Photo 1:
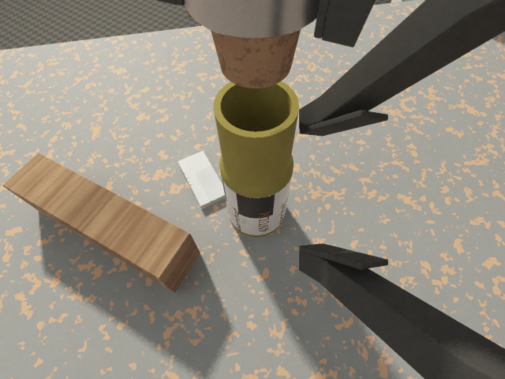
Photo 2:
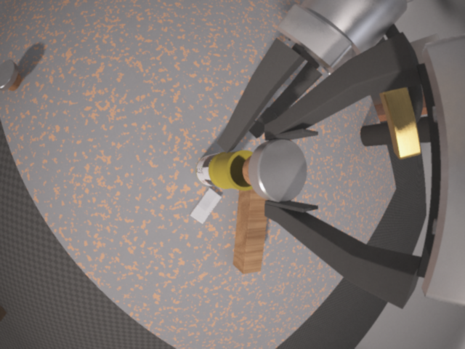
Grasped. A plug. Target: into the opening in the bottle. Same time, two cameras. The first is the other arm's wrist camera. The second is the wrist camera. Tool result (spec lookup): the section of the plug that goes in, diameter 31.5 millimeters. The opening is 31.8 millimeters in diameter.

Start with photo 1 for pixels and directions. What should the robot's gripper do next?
It's lined up and straight, so guide it straight in.
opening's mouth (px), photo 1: (256, 104)
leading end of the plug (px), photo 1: (255, 63)
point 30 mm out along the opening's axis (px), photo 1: (255, 41)
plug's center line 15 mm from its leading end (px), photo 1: (255, 25)
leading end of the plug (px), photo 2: (257, 170)
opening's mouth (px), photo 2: (245, 170)
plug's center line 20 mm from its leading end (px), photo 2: (270, 170)
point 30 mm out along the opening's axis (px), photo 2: (262, 170)
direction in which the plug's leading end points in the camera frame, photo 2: [-0.41, 0.00, 0.91]
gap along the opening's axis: 20.8 mm
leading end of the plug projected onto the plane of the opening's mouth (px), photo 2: (245, 170)
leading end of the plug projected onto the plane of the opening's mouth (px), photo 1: (256, 104)

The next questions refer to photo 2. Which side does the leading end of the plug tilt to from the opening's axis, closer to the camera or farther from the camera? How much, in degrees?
0 degrees
